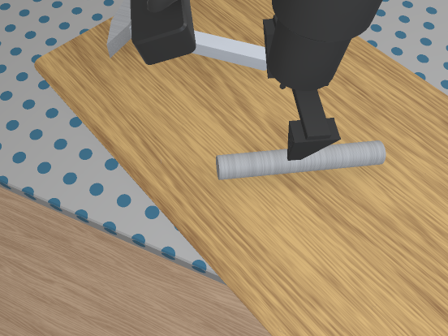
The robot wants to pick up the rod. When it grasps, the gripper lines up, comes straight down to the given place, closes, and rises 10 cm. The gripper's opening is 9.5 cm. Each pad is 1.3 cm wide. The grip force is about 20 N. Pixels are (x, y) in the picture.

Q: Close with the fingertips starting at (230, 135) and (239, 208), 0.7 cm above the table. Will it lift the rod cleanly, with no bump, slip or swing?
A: Yes
